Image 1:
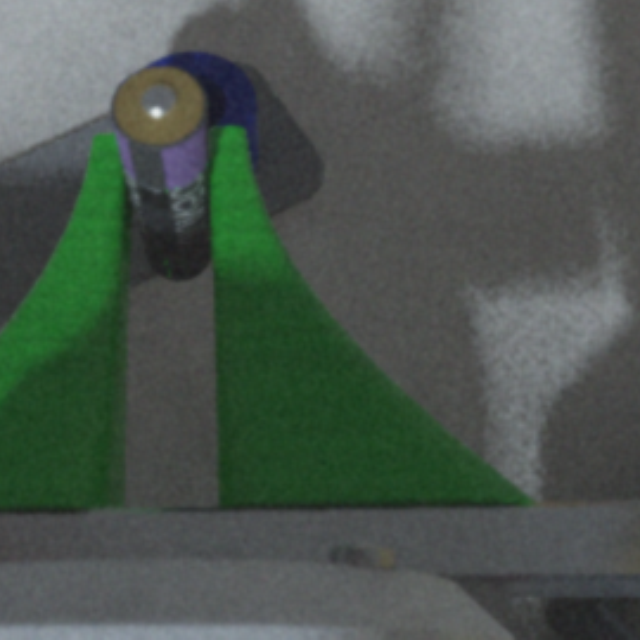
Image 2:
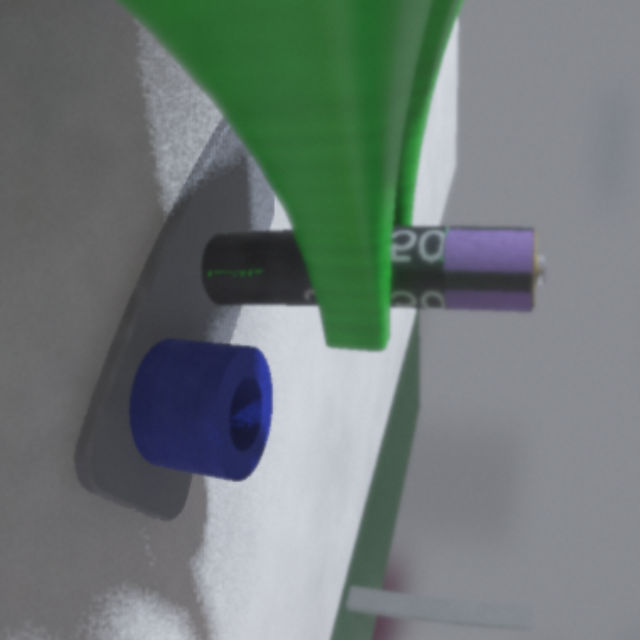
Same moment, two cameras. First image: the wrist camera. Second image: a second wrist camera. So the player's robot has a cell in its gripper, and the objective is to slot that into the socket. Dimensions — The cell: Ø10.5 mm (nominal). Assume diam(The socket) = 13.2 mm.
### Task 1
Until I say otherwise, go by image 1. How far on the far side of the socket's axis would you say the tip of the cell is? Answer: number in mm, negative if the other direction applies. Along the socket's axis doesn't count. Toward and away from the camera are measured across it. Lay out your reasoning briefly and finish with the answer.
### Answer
Image 1: tip at x=179, y=248, socket at x=188, y=104
Image 2: tip at x=219, y=269, socket at x=246, y=414
Let g be the gap along the axis, d the offset away from image 1's camera, and s the offset to the right in image 1
s ≈ -5.5 mm
In image 1 it looks -21.5 mm out along the axis: 0.57 g + 0.82 d + 0.03 s = -21.5
In image 2 it looks -7.1 mm out along the axis: 0.91 g + 0.34 d - 0.25 s = -7.1
Solving: g = 0.6 mm, d = -26.4 mm
Final answer: -26.4

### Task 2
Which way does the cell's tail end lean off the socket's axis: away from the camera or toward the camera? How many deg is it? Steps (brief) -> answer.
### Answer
Tip at x=179, y=248
30 mm back along its center line: x=167, y=162
If it were straight, that would be at x=156, y=144
The difference has a component of 18.4 px toward the camera
At about 6.98 px/mm, that's 18.4 / 6.98 = 2.6 mm
Its tail end leans asin(2.6 / 30) = 5° that way, so its tip points away from the camera
Final answer: Toward, 5°

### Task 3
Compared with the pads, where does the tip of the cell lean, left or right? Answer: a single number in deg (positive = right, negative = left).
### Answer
-2
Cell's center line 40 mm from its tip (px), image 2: x=502, y=268
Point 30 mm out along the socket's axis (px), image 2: x=419, y=434
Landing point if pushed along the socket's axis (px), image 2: x=216, y=269
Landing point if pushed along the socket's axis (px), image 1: x=179, y=250

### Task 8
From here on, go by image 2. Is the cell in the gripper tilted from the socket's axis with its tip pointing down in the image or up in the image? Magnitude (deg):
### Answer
Down, 2°
